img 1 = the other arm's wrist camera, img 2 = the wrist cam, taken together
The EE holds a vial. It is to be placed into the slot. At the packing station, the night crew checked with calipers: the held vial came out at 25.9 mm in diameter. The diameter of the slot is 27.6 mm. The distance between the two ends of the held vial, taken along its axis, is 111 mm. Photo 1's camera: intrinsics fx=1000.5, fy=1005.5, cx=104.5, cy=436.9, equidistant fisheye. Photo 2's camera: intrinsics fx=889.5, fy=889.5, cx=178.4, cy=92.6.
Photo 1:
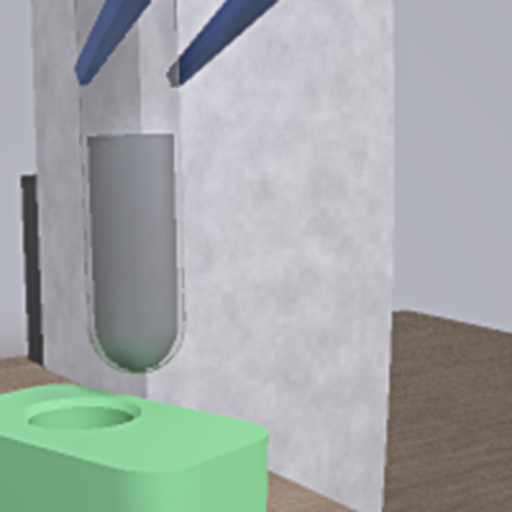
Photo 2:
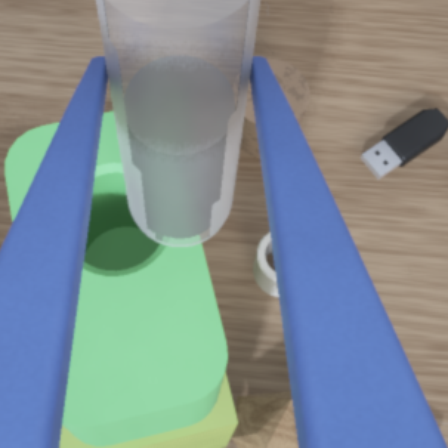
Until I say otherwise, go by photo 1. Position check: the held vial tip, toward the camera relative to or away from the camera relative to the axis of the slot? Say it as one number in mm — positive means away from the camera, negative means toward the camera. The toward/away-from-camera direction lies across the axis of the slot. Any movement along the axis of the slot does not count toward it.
8

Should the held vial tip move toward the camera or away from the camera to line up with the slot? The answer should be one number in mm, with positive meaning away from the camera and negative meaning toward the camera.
-8

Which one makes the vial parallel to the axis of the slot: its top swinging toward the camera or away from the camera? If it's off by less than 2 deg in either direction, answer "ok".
ok

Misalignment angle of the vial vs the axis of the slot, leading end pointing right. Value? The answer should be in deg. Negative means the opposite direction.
1

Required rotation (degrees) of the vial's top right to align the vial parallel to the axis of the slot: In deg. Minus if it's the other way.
1

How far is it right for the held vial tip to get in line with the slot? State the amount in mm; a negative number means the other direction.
-15
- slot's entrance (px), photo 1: (80, 412)
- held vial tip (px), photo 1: (137, 372)
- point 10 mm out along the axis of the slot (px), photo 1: (79, 374)
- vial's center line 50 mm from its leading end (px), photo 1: (131, 181)
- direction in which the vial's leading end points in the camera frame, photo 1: [0.04, 0.96, 0.28]
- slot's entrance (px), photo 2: (114, 218)
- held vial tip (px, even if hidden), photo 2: (180, 211)
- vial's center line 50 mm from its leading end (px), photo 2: (179, 129)
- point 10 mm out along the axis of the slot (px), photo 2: (112, 205)
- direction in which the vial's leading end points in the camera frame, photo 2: [0.00, 0.46, 0.89]
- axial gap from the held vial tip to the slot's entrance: 8 mm
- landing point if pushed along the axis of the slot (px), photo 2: (180, 221)
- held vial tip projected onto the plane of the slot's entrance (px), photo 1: (138, 402)

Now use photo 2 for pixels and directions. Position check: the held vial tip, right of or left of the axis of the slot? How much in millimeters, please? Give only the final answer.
right, 17 mm
